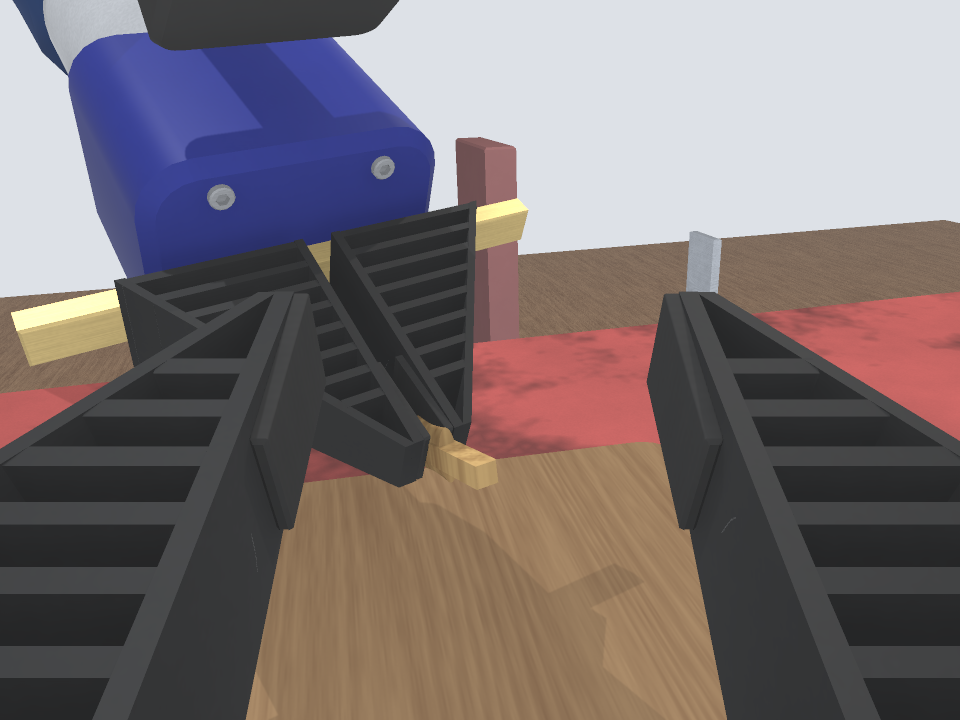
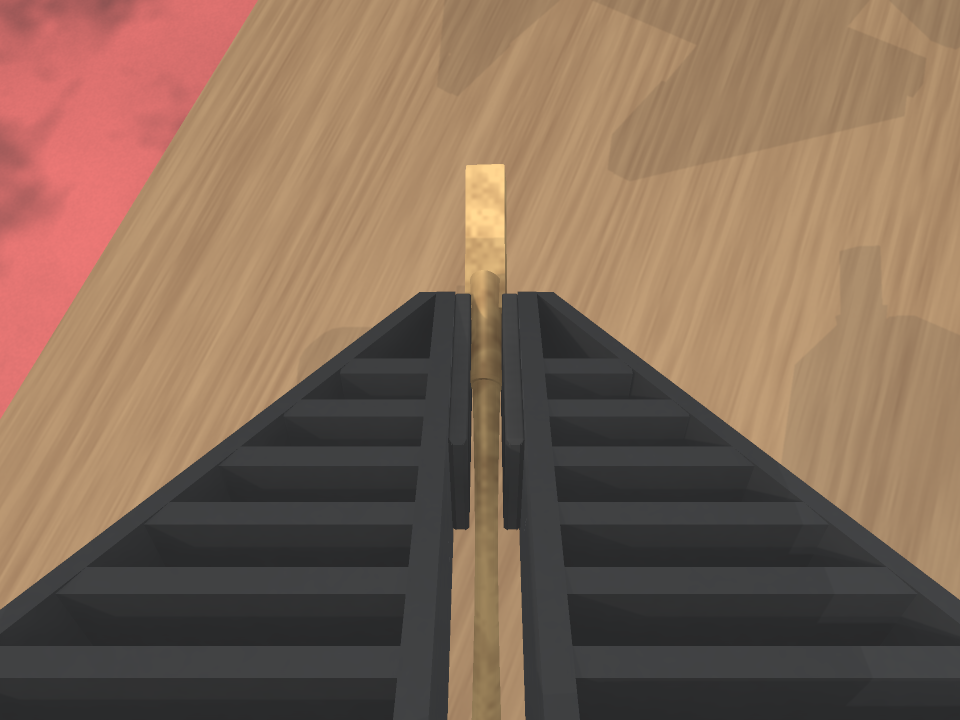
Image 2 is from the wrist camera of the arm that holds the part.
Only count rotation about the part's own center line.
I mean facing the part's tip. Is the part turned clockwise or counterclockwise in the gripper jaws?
Clockwise
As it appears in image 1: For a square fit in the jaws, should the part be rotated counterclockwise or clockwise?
Counterclockwise
